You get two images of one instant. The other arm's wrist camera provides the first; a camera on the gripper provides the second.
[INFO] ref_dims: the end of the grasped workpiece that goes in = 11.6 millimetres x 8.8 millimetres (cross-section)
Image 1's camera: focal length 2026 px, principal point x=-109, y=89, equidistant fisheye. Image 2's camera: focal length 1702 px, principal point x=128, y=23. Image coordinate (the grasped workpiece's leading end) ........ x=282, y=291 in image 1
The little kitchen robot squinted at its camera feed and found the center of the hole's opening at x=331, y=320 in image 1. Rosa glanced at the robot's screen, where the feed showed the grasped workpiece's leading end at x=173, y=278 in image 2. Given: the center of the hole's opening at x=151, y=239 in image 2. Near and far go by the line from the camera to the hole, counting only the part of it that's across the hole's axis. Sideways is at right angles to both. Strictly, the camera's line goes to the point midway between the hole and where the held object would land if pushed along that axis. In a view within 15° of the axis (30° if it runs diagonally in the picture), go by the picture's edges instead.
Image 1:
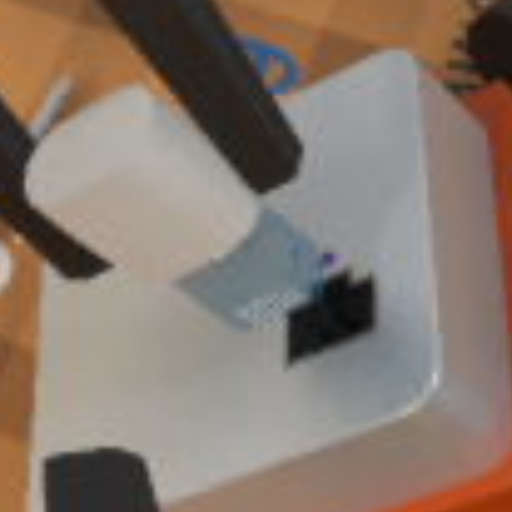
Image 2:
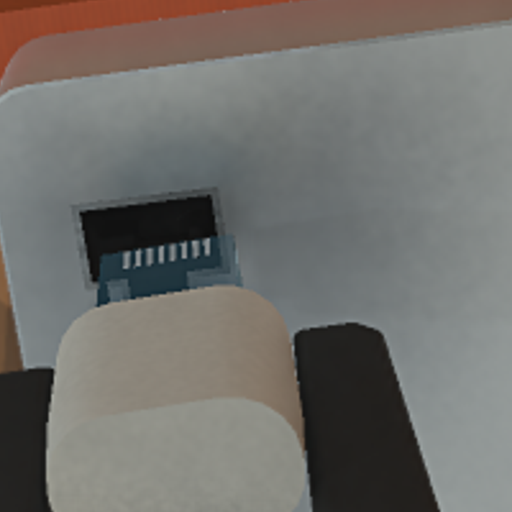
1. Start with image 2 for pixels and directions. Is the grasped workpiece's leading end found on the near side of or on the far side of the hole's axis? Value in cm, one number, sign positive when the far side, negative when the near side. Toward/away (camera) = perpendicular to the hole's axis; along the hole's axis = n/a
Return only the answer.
0.07
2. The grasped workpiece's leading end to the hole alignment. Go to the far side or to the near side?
near side
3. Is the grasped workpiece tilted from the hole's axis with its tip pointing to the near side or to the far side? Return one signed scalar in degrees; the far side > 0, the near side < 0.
0
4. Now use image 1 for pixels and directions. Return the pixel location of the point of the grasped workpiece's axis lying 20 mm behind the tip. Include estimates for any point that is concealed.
x=169, y=207
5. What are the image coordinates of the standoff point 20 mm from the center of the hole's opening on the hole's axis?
x=227, y=238
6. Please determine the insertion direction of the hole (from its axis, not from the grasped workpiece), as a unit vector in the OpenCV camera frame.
[0.70, 0.51, 0.50]
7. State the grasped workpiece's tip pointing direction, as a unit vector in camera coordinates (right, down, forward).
[0.72, 0.51, 0.47]
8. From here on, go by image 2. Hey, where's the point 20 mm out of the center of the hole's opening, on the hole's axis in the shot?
x=139, y=334
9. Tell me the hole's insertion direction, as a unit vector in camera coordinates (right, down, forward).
[0.06, -0.26, 0.96]
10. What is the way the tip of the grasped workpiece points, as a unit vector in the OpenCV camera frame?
[0.02, -0.27, 0.96]
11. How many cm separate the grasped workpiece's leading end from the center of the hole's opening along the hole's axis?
0.66 cm
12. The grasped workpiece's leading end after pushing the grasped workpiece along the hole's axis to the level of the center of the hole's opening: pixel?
x=176, y=248
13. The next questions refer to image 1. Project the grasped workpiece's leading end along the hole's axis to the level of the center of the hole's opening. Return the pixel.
x=315, y=317
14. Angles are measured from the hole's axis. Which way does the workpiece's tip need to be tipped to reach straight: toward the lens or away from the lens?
Away from the lens, by 2°.
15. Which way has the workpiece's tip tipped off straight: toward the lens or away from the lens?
Toward the lens, by 2°.
